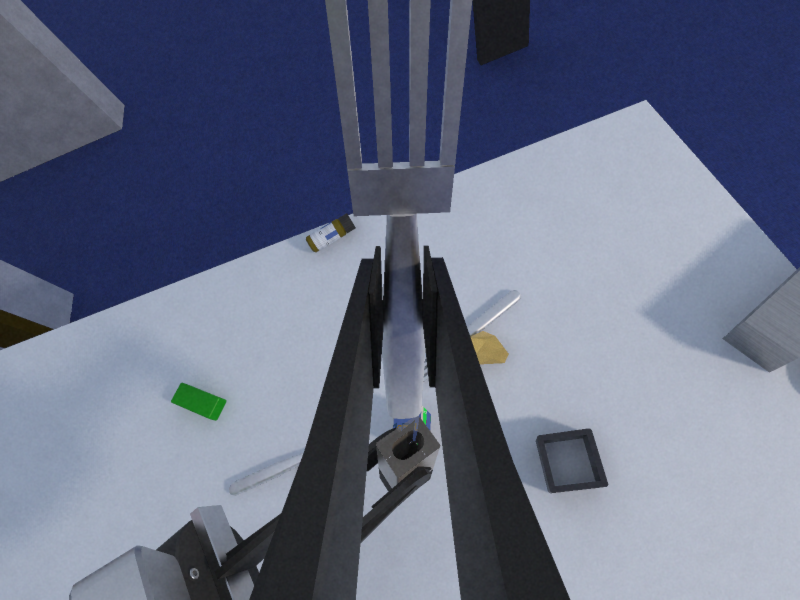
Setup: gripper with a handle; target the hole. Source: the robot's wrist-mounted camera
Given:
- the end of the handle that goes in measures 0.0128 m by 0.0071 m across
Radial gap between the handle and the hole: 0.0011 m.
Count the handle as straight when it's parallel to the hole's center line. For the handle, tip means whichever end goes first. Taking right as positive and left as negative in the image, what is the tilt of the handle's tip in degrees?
2°

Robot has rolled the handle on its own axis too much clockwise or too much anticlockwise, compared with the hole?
clockwise

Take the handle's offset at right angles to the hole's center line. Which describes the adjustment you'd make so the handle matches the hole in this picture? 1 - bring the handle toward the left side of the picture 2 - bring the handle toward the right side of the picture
2

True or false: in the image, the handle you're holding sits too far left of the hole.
True

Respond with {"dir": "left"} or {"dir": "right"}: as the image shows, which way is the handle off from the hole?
{"dir": "left"}

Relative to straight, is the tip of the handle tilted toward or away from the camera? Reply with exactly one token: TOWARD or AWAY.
TOWARD

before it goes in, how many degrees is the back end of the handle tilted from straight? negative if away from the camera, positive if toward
-2°

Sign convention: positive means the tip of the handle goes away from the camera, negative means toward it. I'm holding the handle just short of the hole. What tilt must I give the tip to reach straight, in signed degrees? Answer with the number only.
2

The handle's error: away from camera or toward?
Away from the camera.
